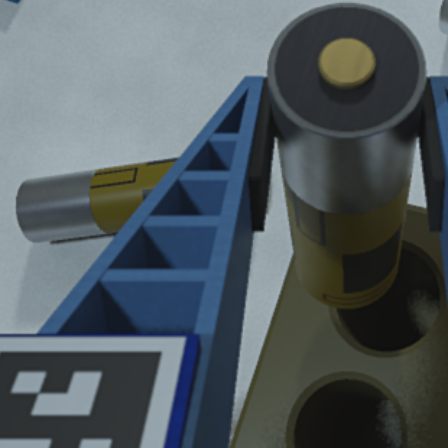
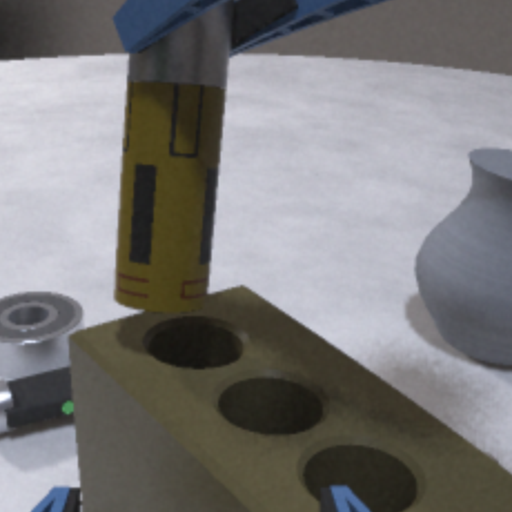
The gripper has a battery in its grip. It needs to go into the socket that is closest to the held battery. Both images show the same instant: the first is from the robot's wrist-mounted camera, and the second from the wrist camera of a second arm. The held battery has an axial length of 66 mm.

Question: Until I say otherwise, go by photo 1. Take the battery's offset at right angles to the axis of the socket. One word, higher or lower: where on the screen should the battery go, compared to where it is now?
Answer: lower

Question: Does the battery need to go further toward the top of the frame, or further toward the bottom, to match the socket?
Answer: Further toward the bottom

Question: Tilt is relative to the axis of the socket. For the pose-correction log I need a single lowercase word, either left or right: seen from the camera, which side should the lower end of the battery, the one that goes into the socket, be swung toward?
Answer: right

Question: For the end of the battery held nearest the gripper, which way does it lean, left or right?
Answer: right

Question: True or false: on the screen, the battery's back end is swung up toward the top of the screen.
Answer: True

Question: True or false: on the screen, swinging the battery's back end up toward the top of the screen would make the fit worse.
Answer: True

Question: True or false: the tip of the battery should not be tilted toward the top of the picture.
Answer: False

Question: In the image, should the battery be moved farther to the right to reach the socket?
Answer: Yes
